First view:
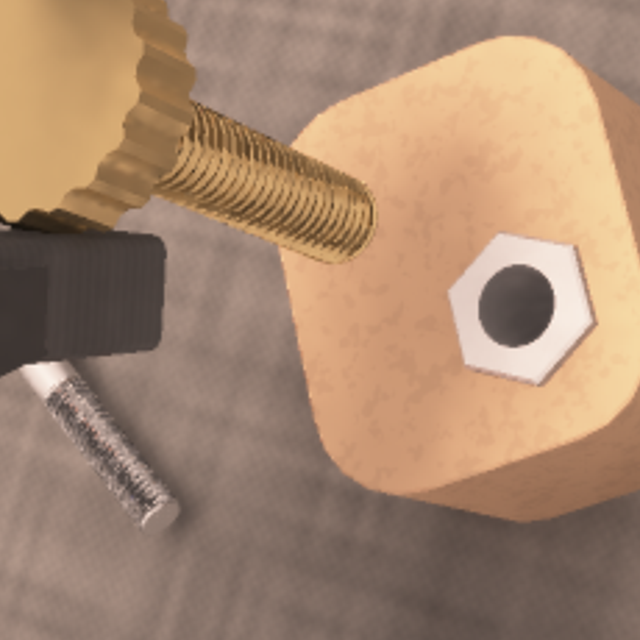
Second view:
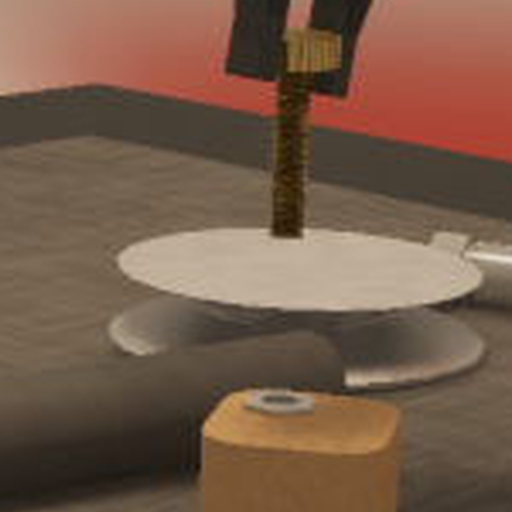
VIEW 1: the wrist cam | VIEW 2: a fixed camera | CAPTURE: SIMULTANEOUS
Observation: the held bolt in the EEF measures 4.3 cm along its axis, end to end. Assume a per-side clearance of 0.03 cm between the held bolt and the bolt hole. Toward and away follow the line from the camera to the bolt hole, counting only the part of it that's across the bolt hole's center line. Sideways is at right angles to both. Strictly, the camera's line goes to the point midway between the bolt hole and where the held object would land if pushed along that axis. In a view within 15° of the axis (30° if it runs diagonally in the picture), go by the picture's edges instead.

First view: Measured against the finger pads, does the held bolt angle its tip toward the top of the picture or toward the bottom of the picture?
Down
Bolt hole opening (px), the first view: (516,305)
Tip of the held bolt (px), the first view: (339,221)
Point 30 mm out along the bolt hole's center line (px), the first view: (375,244)
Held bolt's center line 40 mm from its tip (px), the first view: (54,95)
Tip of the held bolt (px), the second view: (286,235)
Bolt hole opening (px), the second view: (280,399)
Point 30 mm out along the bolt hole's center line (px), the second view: (286,265)
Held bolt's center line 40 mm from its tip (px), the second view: (294,49)
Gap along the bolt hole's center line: 36.5 mm
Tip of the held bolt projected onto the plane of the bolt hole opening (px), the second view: (278,400)
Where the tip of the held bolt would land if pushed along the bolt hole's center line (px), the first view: (516,299)
